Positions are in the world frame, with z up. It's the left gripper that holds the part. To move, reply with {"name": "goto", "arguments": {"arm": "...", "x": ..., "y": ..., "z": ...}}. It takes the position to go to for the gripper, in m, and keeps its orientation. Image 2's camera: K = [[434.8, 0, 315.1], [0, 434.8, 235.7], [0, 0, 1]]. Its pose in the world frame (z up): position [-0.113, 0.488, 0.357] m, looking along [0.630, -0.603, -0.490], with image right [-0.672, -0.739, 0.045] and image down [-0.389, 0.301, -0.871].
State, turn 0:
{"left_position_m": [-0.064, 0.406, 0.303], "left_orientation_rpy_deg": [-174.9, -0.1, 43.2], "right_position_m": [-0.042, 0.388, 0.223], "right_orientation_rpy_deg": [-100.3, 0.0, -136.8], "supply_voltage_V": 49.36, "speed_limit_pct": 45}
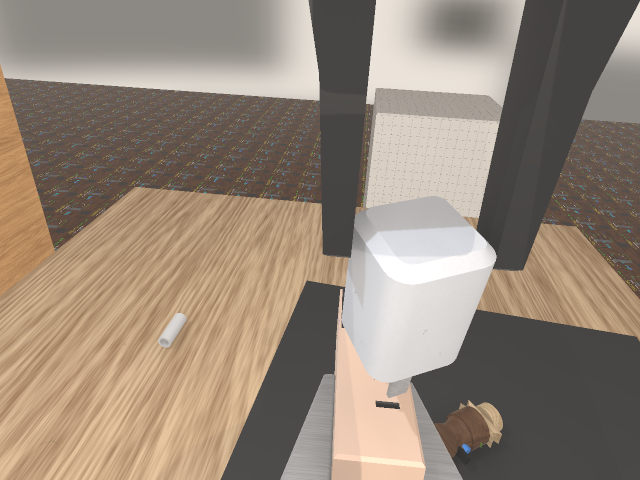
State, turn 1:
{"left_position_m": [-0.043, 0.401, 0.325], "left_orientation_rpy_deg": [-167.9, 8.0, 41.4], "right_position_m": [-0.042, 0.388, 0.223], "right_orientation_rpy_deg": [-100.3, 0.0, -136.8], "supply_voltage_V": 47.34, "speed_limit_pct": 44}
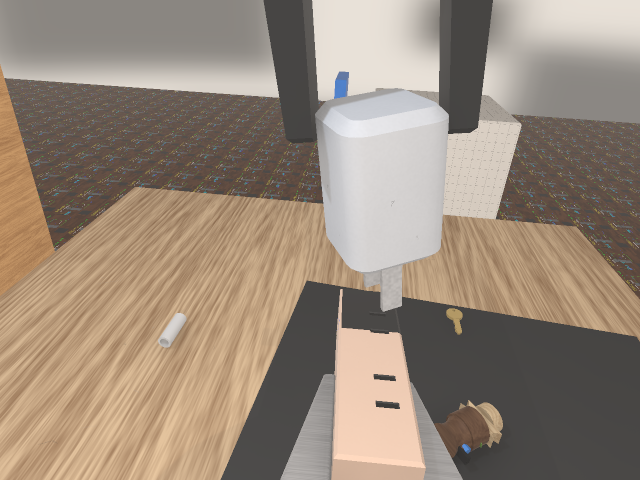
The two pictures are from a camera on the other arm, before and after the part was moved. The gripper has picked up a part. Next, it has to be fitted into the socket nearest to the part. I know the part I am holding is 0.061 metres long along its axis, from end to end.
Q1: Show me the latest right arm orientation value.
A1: [-100.3, 0.0, -136.8]
